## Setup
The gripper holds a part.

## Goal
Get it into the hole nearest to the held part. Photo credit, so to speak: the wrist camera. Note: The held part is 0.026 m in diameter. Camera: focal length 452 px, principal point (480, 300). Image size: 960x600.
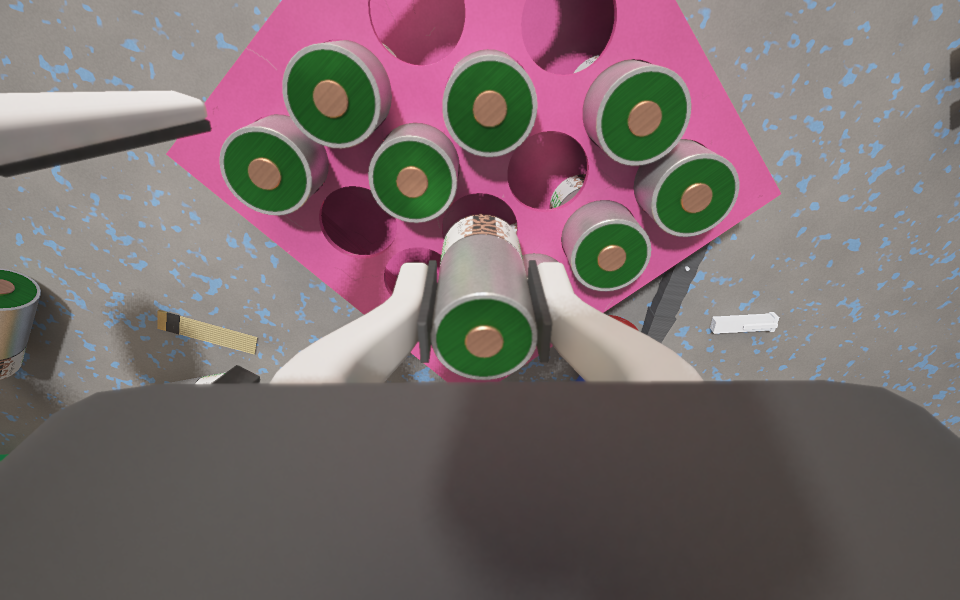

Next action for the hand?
Shift the part 0.29 cm toward the camera. Then guide it straight in.
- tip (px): (481, 250)
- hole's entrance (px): (479, 230)
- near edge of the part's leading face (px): (480, 214)
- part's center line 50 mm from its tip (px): (484, 340)
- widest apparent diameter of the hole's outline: 76 px
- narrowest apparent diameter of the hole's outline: 70 px
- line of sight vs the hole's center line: 23°
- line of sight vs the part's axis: 25°
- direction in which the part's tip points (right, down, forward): [-0.01, -0.52, 0.85]
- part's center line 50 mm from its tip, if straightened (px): (484, 340)
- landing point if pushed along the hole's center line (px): (481, 237)
